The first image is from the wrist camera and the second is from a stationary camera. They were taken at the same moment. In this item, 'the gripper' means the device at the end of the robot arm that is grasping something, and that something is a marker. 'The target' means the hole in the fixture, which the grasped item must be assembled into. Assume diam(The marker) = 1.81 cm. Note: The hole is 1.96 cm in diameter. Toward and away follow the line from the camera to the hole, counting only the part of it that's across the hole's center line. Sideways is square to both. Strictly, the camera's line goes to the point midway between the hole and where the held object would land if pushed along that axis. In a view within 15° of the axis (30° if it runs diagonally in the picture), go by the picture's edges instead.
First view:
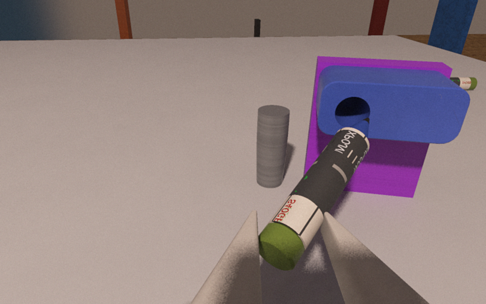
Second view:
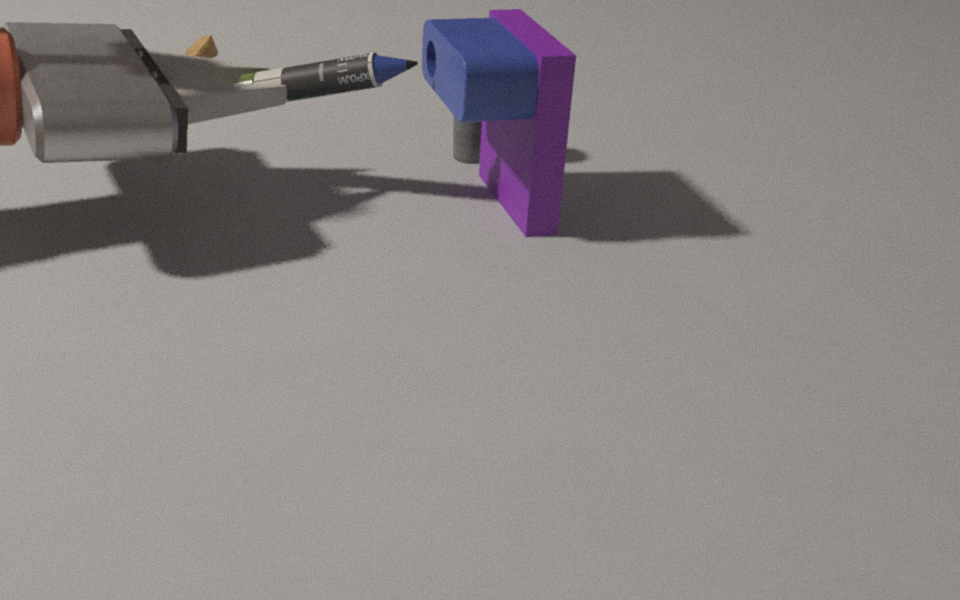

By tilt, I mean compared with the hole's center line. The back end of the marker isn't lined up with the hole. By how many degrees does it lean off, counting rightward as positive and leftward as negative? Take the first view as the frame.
-31°
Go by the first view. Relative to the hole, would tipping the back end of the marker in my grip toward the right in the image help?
Yes
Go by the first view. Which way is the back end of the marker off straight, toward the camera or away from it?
Away from the camera, by 2°.
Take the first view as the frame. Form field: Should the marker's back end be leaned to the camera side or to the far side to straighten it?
The back end should be leaned 2° to the camera side.
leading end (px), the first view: (367, 118)
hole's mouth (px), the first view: (352, 112)
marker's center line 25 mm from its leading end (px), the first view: (349, 145)
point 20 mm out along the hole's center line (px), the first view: (356, 126)
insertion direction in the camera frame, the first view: [0.17, -0.46, 0.87]
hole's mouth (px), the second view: (431, 59)
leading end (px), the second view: (417, 63)
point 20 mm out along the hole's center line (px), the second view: (394, 60)
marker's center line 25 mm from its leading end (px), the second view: (372, 70)
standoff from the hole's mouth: 9.3 mm
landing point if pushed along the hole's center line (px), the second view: (434, 62)
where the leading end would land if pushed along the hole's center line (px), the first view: (365, 112)
